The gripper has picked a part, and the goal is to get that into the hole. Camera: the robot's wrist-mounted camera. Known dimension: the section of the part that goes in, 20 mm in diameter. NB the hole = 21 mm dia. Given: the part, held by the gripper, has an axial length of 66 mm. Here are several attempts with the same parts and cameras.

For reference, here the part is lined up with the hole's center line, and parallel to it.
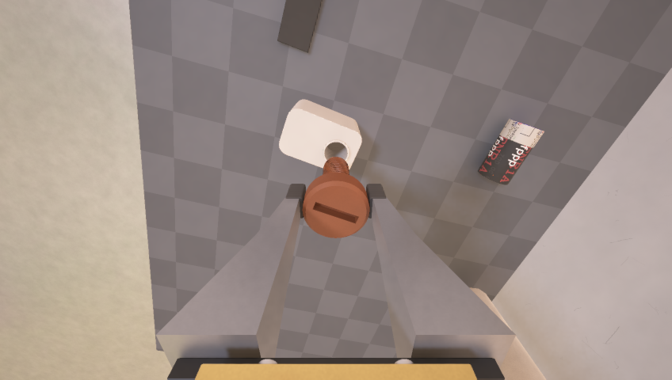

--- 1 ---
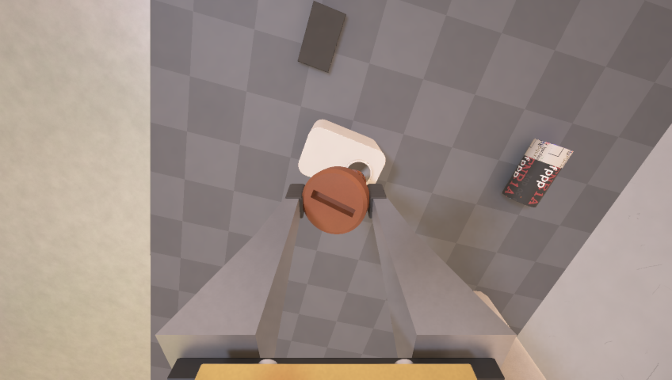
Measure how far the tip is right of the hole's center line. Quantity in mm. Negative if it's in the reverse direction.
-5

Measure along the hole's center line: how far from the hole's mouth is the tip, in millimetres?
Hard to tell at this size: about 4 to 28 mm. A closer look would settle it.
